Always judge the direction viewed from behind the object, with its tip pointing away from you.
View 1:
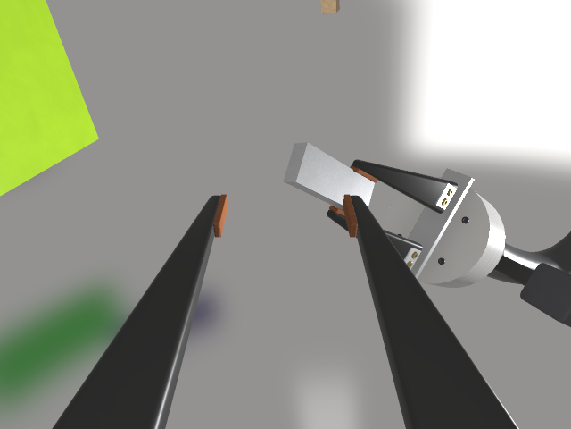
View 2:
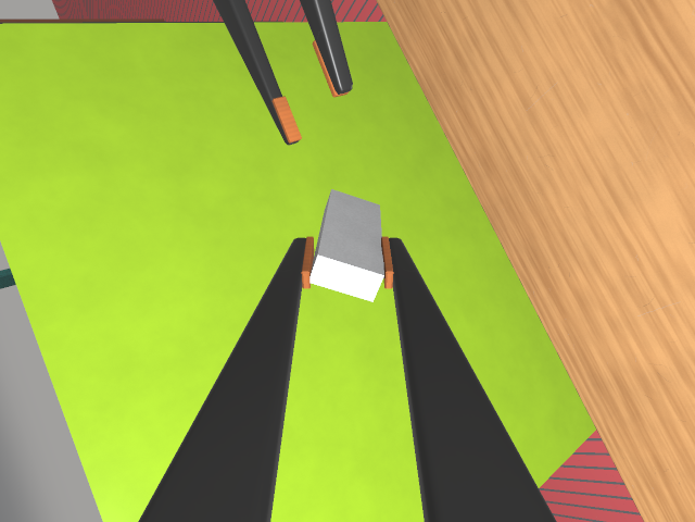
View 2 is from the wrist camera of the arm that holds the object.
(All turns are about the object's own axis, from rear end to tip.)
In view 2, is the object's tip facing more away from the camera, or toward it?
away

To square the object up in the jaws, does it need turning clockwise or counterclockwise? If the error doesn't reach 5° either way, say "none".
counterclockwise
